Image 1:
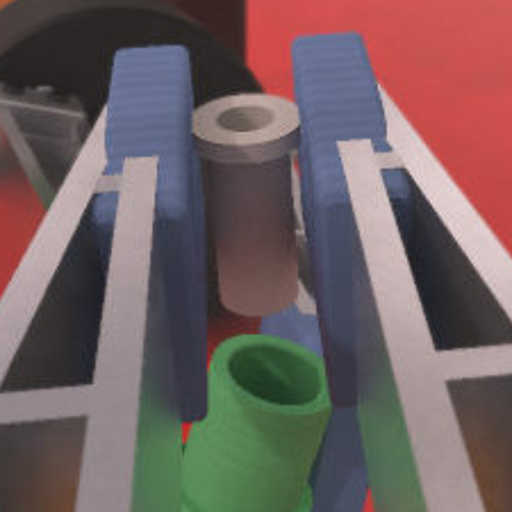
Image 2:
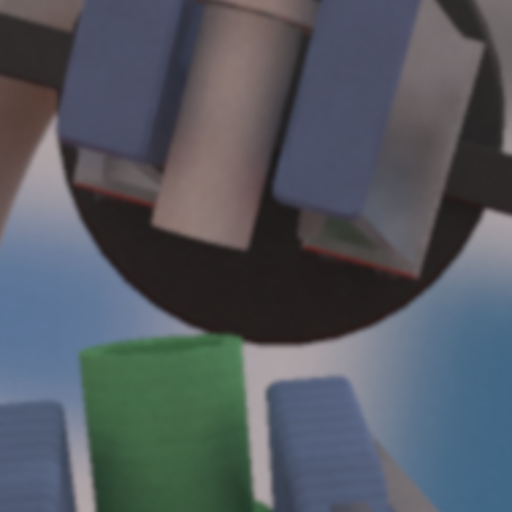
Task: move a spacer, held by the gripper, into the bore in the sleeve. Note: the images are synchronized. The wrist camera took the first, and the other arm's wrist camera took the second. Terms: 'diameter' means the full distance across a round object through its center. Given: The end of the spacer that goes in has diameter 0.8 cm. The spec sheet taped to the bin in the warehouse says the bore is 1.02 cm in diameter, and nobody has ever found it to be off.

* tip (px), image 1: (260, 293)
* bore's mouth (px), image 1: (276, 372)
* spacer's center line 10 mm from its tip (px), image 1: (253, 208)
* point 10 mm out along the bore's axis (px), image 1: (302, 293)
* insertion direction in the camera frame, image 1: [-0.29, 0.87, 0.39]
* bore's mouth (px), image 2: (160, 345)
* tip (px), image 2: (199, 236)
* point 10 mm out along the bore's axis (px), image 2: (149, 224)
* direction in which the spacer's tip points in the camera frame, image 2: [-0.26, 0.94, 0.22]
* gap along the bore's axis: 8.8 mm
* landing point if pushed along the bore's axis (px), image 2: (208, 343)
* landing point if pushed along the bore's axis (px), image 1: (237, 363)

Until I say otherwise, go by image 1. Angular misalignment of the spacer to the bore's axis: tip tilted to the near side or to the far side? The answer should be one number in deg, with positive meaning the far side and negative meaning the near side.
6

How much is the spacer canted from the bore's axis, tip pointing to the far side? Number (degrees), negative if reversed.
6

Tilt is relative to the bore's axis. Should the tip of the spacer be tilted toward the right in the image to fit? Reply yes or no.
no

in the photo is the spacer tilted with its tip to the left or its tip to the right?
right

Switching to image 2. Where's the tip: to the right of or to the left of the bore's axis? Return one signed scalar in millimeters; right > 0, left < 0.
4.0

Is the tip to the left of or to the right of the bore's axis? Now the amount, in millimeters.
4.0 mm right

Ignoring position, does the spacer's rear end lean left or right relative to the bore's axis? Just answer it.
right
